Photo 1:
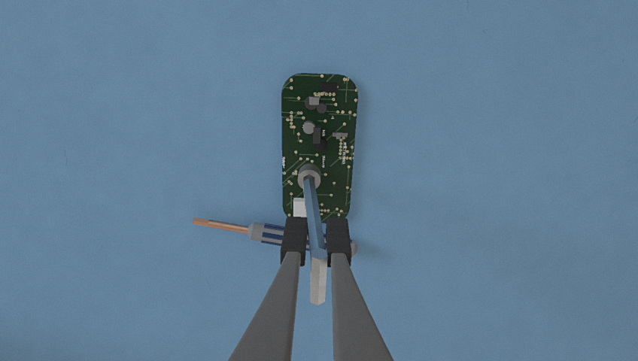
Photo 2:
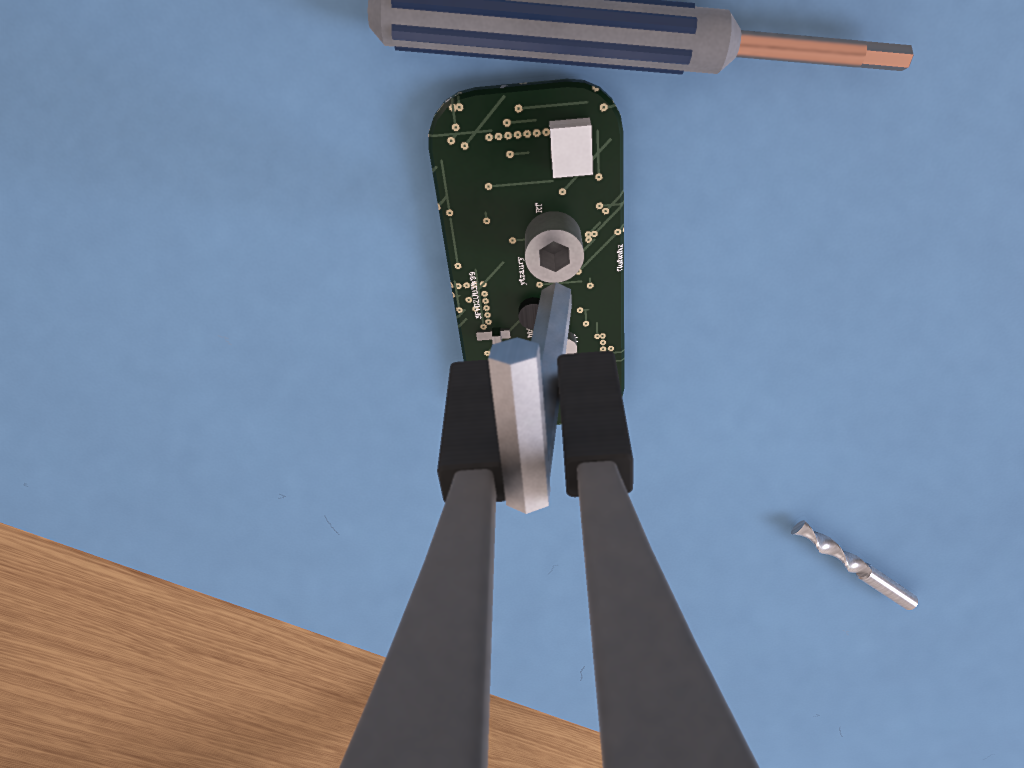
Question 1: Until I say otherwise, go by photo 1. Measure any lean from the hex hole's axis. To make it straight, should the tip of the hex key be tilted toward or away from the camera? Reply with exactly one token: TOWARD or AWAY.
AWAY

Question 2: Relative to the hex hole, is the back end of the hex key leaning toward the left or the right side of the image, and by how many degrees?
Toward the right side, 6 degrees

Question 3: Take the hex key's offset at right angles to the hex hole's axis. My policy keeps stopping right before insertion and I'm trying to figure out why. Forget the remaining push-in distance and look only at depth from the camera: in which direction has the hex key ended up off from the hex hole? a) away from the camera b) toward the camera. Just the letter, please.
b
